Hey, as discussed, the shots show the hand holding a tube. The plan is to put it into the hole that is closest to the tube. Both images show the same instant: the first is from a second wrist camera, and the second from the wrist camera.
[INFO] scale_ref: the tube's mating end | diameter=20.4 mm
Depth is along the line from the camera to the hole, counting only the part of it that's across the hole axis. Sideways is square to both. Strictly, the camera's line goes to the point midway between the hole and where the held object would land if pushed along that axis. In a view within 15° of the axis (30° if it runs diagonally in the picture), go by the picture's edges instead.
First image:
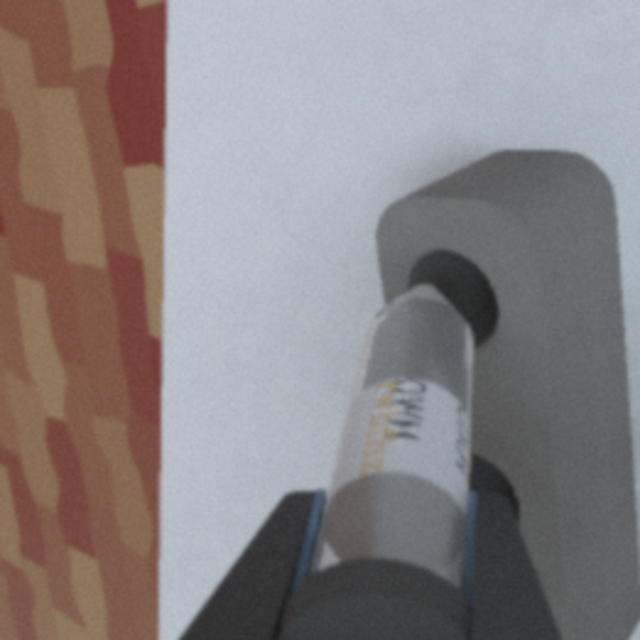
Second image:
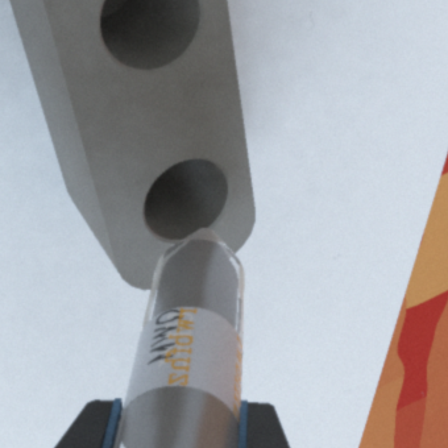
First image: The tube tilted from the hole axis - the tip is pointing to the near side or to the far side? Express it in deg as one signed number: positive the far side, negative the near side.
+20
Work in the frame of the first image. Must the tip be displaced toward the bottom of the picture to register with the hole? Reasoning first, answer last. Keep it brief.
Tip at (425, 294), hole at (450, 302)
Gap along the axis ≈ 8.9 mm
Pushed straight in, it lands at (448, 279)
Its miss has a component of 19.6 px toward the top of the picture
Scale that way ≈ 4.66 px/mm
Offset = 19.6 / 4.66 = 4.2 mm
So: yes
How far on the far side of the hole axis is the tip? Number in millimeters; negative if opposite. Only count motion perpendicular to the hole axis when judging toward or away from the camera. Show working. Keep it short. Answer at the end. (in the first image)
The first image: tip at (425, 294), hole at (450, 302)
The second image: tip at (205, 236), hole at (188, 201)
Let g be the gap along the axis, d the offset away from the first image's camera, and s the offset downward in the first image
s ≈ -4.2 mm
In the first image it looks 3.3 mm out along the axis: 0.65 g + 0.76 d + 0.01 s = 3.3
In the second image it looks -2.5 mm across the axis (right is positive): 0.99 d - 0.16 s = -2.5
Solving: g = 8.9 mm, d = -3.2 mm
So: -3.2
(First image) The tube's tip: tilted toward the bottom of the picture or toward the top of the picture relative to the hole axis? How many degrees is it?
23° up
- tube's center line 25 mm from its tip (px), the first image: (416, 364)
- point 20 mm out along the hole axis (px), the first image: (396, 339)
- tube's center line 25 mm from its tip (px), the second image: (197, 295)
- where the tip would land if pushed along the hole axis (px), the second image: (190, 218)
